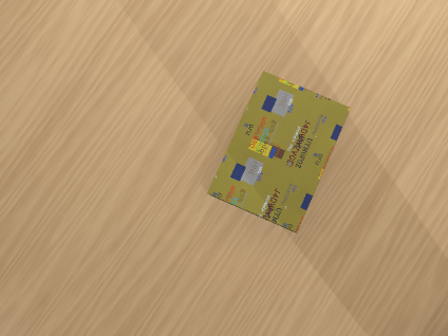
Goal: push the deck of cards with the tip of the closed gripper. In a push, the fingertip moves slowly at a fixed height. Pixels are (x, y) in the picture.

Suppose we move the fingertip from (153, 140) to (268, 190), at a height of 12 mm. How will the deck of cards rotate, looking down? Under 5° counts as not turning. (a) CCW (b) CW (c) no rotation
a
